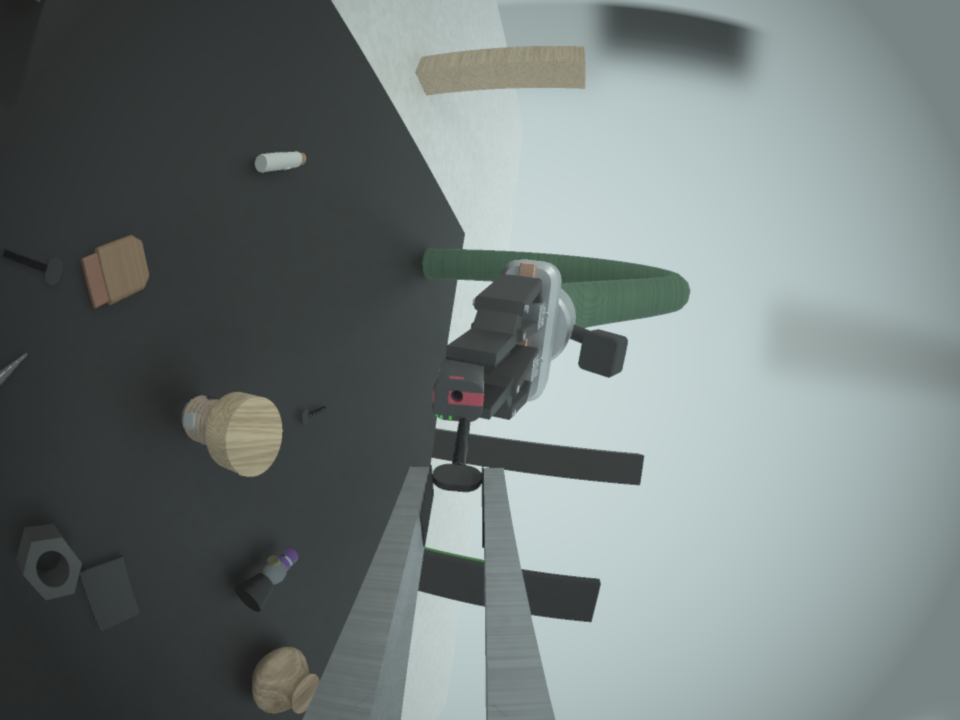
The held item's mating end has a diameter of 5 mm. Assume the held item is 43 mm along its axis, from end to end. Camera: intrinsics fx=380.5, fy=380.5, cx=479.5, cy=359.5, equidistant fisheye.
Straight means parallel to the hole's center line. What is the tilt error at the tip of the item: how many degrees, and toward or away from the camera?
2° toward the camera
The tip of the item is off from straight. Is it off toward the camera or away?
toward
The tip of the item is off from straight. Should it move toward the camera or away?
away
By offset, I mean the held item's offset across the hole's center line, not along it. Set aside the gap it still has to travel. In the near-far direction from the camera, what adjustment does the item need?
Move it nearer the camera.
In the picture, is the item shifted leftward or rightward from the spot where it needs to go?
It's shifted rightward.
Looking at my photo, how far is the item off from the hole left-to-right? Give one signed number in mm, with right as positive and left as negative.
+4 mm
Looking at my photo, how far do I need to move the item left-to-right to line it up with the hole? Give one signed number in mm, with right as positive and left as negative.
-4 mm
